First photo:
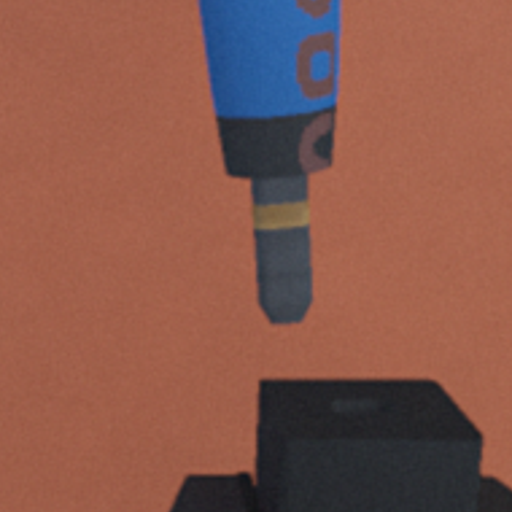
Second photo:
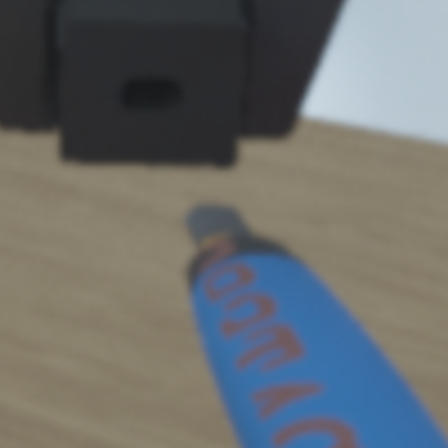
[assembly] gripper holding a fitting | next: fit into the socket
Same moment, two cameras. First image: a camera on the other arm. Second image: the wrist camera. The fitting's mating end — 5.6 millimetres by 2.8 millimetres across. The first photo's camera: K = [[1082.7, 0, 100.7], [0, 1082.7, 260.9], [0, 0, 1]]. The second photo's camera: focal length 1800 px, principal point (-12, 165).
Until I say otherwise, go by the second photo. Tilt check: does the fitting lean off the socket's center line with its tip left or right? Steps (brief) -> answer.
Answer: Tip at (208, 212)
30 mm back along its center line: (278, 333)
If it were straight, that would be at (236, 362)
The difference has a component of 45.8 px right
At about 12.24 px/mm, that's 45.8 / 12.24 = 3.7 mm
Its tail end leans asin(3.7 / 30) = 7° that way, so its tip points left
Answer: left

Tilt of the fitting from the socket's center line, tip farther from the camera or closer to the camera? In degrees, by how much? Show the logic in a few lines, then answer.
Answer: Tip at (208, 212)
30 mm back along its center line: (278, 333)
If it were straight, that would be at (236, 362)
The difference has a component of 21.0 px closer to the camera
At about 10.67 px/mm, that's 21.0 / 10.67 = 2.0 mm
Its tail end leans asin(2.0 / 30) = 4° that way, so its tip points farther from the camera
Answer: farther, 4 degrees

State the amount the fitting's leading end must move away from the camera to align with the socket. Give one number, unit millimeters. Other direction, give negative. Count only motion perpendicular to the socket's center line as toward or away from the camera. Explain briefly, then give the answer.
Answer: The second photo: tip at (208, 212), socket at (151, 95)
The first photo: tip at (286, 321), socket at (363, 406)
Let g be the gap along the axis, d the offset away from the second photo's camera, and s the offset to the right in the second photo
s ≈ 3.7 mm
In the second photo it looks 12.1 mm out along the axis: 0.36 g + 0.93 d - 0.03 s = 12.1
In the first photo it looks 7.9 mm out along the axis: 0.93 g + 0.32 d - 0.16 s = 7.9
Solving: g = 5.3 mm, d = 11.1 mm
Answer: -11.1

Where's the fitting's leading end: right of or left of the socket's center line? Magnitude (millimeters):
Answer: right, 3.7 mm
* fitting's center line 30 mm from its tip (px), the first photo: (271, 24)
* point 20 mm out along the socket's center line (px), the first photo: (378, 198)
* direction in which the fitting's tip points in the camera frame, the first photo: [0.10, 0.94, 0.33]
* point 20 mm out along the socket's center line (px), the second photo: (162, 175)
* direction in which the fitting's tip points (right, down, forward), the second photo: [-0.07, -0.31, 0.95]
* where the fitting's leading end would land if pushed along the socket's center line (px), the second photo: (204, 190)
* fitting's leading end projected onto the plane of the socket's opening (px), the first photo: (284, 370)

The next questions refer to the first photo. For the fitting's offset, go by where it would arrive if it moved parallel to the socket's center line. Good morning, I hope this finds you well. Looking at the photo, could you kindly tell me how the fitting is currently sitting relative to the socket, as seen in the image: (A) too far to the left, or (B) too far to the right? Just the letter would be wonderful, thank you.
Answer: A

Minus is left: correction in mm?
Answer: 7.9 mm
